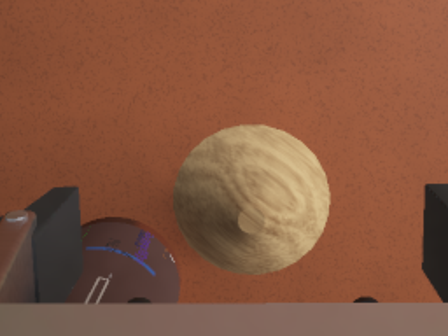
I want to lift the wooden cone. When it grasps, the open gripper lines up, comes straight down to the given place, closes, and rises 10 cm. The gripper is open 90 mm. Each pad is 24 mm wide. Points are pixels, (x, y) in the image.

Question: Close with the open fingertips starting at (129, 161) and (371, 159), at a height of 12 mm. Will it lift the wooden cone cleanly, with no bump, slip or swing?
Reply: No.
